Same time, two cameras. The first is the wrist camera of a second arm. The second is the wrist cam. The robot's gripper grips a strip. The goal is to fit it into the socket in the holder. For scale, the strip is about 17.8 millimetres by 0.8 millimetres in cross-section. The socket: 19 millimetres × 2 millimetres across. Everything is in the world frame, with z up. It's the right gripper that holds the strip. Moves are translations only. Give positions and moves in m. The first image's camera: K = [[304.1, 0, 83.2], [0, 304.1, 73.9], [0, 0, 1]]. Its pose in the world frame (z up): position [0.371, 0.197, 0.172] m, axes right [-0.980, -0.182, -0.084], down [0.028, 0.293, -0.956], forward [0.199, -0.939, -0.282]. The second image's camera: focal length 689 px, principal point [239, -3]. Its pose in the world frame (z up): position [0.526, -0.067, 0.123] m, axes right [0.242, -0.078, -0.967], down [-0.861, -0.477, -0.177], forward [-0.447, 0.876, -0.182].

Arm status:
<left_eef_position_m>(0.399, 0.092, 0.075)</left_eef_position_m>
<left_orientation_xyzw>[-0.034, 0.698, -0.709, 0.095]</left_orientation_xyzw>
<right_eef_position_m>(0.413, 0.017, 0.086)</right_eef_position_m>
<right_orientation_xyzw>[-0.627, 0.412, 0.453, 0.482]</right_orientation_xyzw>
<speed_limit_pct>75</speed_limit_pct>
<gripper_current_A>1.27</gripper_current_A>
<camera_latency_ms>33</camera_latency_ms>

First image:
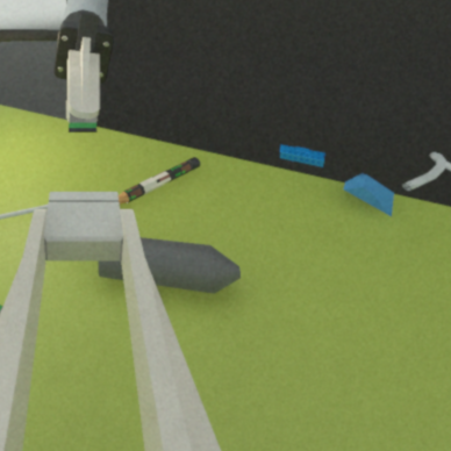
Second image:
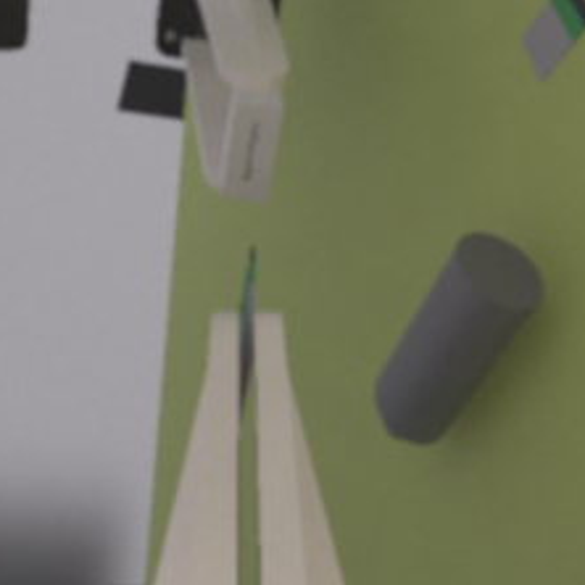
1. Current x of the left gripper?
0.399 m
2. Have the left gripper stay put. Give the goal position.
(0.399, 0.092, 0.075)
